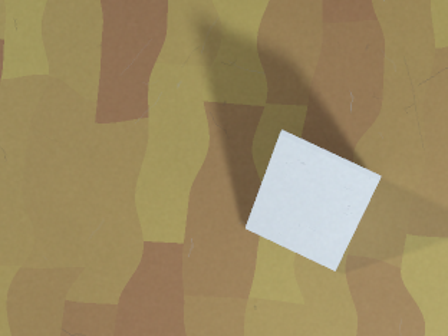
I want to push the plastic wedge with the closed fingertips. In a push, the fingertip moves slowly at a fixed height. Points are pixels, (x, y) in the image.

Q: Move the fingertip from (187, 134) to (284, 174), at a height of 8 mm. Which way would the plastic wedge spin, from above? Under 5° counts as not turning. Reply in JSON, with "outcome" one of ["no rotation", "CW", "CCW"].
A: {"outcome": "no rotation"}
